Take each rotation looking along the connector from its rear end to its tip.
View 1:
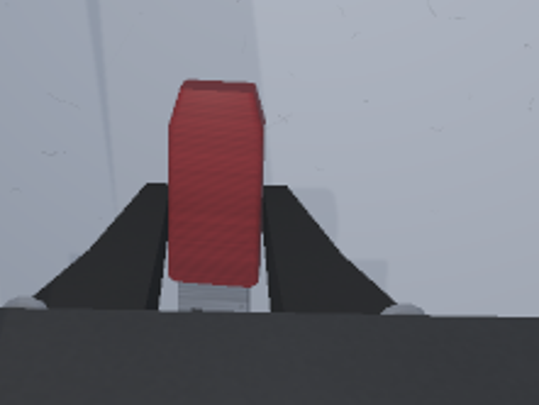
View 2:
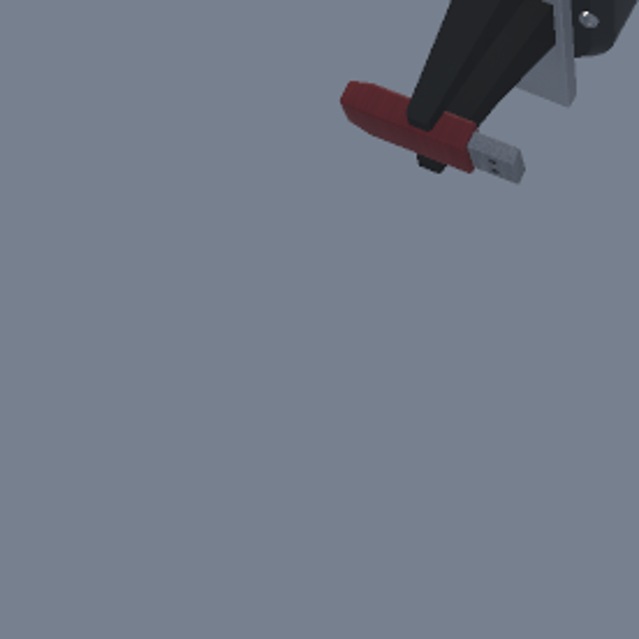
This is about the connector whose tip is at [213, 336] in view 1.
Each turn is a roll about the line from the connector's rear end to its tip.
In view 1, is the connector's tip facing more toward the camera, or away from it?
away
